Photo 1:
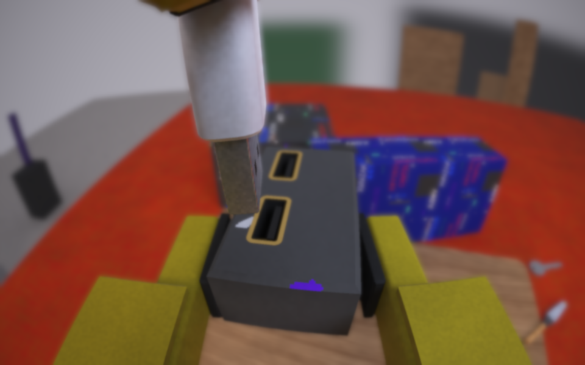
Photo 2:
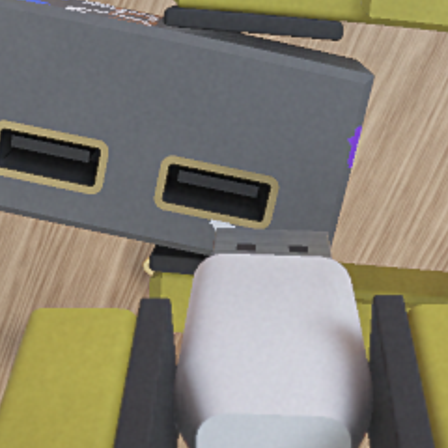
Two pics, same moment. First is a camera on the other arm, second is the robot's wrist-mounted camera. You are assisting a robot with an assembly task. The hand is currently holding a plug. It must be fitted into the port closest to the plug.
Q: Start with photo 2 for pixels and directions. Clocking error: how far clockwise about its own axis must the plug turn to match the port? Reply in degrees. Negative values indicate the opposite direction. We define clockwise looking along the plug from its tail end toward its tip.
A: 11
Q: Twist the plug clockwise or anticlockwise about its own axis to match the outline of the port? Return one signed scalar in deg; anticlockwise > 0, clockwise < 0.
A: -11
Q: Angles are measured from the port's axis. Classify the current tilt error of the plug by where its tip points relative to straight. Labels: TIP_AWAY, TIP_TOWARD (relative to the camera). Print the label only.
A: TIP_TOWARD
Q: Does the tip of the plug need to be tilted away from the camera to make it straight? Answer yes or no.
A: yes
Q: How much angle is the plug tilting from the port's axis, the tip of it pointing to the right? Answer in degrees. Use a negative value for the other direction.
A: 3
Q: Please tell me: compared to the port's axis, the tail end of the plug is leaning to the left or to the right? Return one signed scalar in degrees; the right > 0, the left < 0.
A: -3
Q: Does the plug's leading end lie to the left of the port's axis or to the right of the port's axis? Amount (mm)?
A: 5.8 mm right
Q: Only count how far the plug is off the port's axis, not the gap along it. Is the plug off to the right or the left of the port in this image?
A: The right
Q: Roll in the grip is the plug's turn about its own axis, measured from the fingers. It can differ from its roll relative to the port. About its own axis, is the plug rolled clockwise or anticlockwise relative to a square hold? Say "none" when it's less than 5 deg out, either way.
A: none
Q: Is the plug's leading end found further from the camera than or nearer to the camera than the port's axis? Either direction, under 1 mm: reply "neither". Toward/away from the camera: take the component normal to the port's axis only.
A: further
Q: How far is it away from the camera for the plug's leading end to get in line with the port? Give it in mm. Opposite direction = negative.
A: -3.5
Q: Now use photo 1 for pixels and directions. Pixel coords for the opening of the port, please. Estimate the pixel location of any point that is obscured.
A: (270, 218)
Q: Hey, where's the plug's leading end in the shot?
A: (247, 191)
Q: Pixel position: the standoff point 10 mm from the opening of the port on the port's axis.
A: (267, 175)
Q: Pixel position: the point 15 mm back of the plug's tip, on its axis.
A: (232, 100)
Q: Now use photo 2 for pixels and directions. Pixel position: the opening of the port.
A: (216, 192)
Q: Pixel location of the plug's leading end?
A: (271, 248)
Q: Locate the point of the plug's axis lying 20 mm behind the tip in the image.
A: (272, 332)
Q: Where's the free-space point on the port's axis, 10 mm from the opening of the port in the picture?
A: (215, 217)
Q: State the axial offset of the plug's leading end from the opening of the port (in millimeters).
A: 11.2
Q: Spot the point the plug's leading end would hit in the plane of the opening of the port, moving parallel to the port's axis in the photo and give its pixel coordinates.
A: (266, 218)
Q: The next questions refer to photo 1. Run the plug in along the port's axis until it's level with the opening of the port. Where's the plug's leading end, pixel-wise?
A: (253, 240)
